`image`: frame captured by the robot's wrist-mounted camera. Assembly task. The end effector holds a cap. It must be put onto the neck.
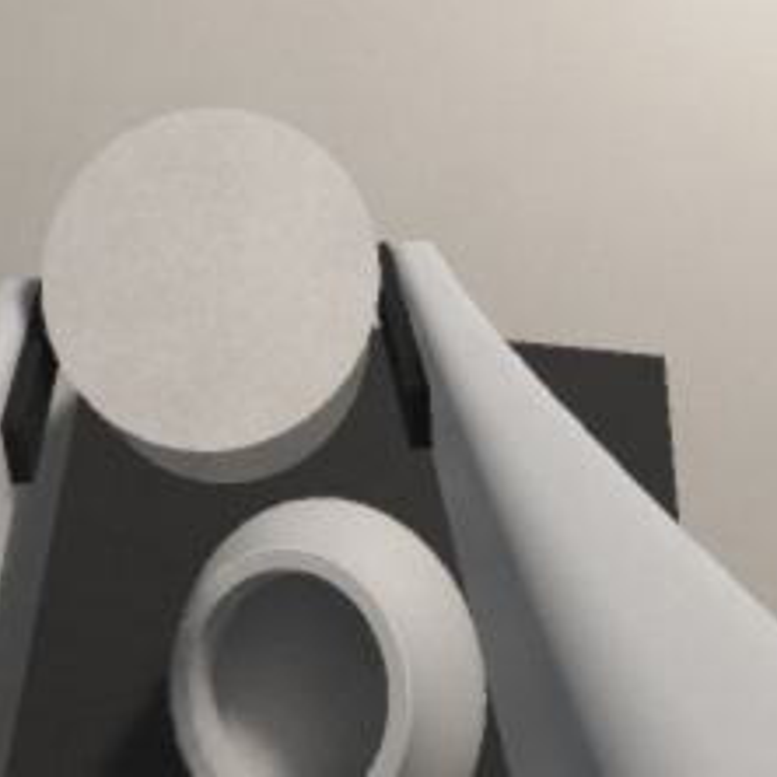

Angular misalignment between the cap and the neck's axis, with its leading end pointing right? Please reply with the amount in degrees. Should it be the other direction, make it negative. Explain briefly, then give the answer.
Leading end at (226, 324)
20 mm back along its center line: (213, 282)
If it were straight, that would be at (195, 283)
The difference has a component of 17.7 px right
At about 8.47 px/mm, that's 17.7 / 8.47 = 2.1 mm
Its tail end leans asin(2.1 / 20) = 6° that way, so its leading end points left
Final answer: -6
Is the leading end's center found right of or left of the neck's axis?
left
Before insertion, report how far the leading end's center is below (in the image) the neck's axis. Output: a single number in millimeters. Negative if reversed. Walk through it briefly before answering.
Leading end at (226, 324), neck at (287, 685)
Gap along the axis ≈ 33.8 mm
Pushed straight on, it lands at (263, 375)
Its miss has a component of 309.1 px up in the image
Scale that way ≈ 7.74 px/mm
Offset = 309.1 / 7.74 = 39.9 mm
Final answer: -39.9
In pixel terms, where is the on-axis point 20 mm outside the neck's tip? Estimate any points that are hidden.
(266, 693)
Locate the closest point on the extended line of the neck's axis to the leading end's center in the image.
(248, 699)
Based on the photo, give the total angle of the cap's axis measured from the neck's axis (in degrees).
6 deg
